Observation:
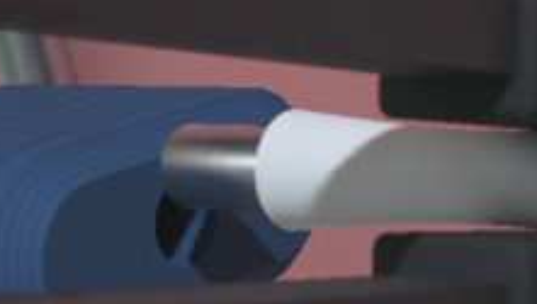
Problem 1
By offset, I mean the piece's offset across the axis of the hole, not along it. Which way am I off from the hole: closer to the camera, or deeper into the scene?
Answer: Closer to the camera.
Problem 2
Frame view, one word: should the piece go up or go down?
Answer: down
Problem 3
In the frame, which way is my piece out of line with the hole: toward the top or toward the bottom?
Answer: top
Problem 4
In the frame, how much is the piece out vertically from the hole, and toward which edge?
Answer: 3.9 mm, toward the top edge
